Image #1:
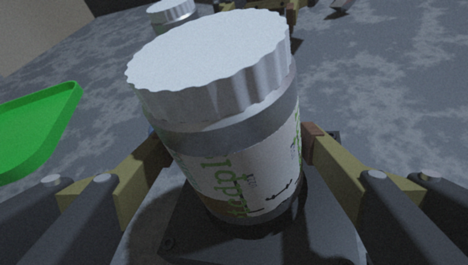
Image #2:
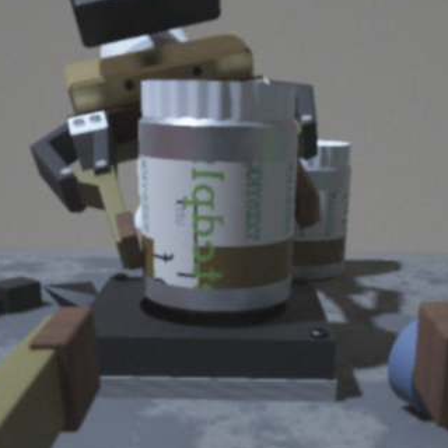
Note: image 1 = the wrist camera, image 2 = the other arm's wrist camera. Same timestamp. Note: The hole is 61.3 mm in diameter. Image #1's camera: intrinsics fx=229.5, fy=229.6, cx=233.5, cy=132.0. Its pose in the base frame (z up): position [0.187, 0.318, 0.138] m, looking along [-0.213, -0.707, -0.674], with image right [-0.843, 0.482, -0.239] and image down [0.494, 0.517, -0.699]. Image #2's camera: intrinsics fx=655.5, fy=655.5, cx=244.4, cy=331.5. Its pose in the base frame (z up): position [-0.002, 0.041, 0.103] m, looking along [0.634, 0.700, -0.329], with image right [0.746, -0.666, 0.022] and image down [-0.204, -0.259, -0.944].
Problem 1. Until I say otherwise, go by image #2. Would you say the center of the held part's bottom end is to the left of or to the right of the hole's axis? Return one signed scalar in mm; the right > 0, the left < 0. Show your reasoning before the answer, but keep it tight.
Bottom at (217, 294), hole at (213, 303)
Gap along the axis ≈ 5.2 mm
Pushed straight in, it lands at (217, 306)
Its miss has a component of 3.3 px to the right
Scale that way ≈ 2.41 px/mm
Offset = 3.3 / 2.41 = 1.4 mm
Answer: 1.4
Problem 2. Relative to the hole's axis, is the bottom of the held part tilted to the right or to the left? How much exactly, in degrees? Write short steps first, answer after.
Bottom at (217, 294)
50 mm back along its center line: (218, 169)
If it were straight, that would be at (218, 169)
The difference has a component of 0.3 px to the right
At about 2.6 px/mm, that's 0.3 / 2.6 = 0.1 mm
Its top leans asin(0.1 / 50) = 0° that way
Answer: 0 degrees
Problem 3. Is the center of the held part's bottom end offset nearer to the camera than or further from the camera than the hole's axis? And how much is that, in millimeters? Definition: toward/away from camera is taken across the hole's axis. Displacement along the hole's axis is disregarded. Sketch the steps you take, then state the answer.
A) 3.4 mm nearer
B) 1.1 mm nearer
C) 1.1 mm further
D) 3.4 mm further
Image #2: bottom at (217, 294), hole at (213, 303)
Image #1: bottom at (249, 175), hole at (252, 185)
Let g be the gap along the axis, d the offset away from image #2's camera, and s the offset to the right in image #2
s ≈ 1.4 mm
In image #2 it looks 4.0 mm out along the axis: 0.96 g + 0.29 d = 4.0
In image #1 it looks 6.0 mm out along the axis: 0.56 g - 0.77 d + 0.32 s = 6.0
Solving: g = 5.2 mm, d = -3.4 mm
Answer: A
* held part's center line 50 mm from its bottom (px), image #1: (227, 110)
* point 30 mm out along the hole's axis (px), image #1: (241, 153)
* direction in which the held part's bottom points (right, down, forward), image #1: [0.24, 0.70, 0.67]
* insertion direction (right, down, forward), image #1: [0.24, 0.70, 0.67]
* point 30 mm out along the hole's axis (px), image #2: (214, 232)
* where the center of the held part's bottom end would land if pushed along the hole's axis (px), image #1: (251, 180)
